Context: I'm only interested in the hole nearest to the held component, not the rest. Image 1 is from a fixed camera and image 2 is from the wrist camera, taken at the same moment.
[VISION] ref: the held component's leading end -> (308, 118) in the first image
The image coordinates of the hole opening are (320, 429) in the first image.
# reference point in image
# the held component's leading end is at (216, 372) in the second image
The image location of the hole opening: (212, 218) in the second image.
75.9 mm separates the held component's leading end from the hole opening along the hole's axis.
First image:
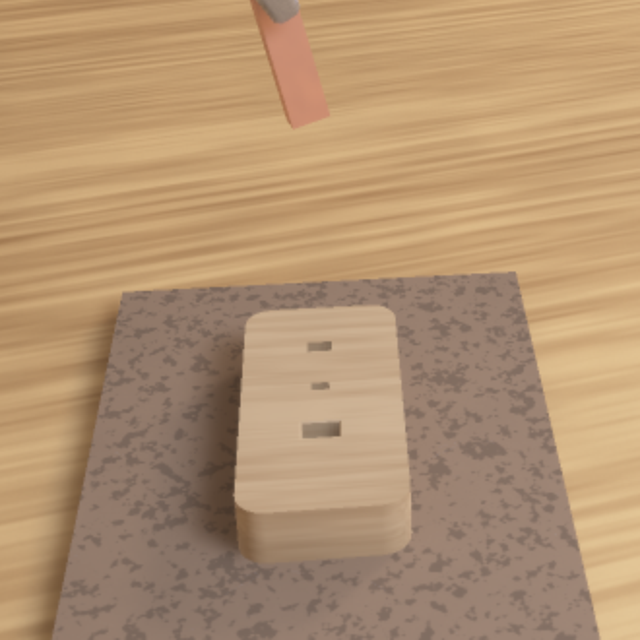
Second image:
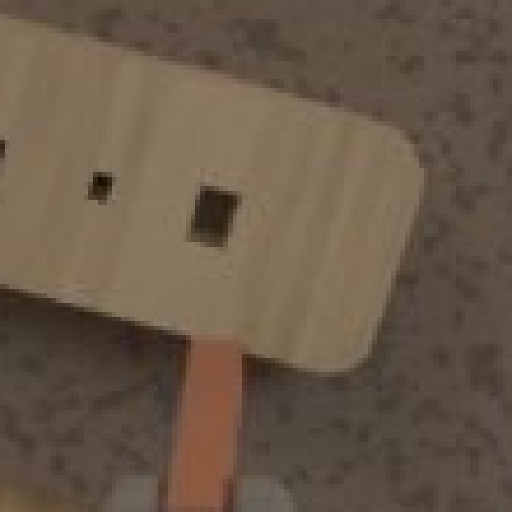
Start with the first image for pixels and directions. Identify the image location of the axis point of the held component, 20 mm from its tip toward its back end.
(281, 28)
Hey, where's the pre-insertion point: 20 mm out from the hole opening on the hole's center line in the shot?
(316, 353)
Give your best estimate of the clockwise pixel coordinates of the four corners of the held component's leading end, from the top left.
(286, 120), (323, 107), (330, 116), (293, 129)
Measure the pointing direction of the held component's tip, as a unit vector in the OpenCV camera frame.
[0.20, 0.87, 0.45]
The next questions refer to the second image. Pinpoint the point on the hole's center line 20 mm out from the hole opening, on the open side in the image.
(213, 252)
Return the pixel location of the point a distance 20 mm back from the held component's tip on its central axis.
(202, 477)
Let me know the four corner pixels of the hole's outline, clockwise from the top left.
(201, 186), (239, 197), (223, 251), (185, 240)
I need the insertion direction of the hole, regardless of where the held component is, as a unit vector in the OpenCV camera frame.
[0.03, -0.36, 0.93]
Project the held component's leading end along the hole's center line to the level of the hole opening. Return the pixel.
(214, 211)
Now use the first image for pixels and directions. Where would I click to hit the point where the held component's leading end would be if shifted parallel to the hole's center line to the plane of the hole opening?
(325, 428)
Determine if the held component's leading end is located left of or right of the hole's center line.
right
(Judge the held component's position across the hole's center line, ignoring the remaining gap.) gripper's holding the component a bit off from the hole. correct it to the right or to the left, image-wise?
to the left
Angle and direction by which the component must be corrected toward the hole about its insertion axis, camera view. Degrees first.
15° clockwise
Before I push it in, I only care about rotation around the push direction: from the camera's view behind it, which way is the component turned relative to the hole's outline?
Counterclockwise
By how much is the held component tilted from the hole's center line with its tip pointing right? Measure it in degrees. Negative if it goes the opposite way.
12
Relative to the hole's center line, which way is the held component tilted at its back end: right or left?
left
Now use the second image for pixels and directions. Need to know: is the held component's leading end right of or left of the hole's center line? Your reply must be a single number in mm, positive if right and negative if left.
0
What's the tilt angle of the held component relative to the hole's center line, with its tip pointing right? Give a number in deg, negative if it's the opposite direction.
4
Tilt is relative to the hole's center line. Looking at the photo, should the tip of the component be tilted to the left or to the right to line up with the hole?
To the left.
